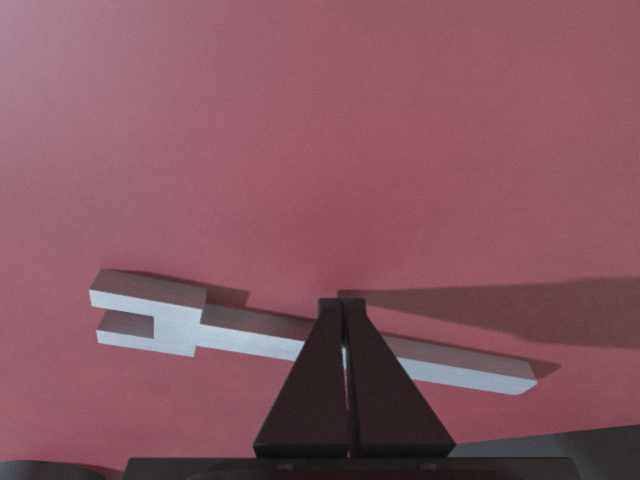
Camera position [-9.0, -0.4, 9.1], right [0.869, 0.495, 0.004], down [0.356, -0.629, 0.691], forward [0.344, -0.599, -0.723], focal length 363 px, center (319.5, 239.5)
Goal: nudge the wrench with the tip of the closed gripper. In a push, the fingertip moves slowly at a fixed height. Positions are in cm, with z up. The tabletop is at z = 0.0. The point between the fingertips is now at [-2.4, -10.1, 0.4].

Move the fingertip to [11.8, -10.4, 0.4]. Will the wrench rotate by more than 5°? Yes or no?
No

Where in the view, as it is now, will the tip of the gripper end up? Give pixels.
[564, 385]

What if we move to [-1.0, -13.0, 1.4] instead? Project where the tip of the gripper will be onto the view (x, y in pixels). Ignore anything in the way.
[333, 366]

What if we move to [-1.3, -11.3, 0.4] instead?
[348, 325]

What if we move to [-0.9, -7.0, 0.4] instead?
[424, 269]

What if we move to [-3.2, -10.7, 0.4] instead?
[317, 305]
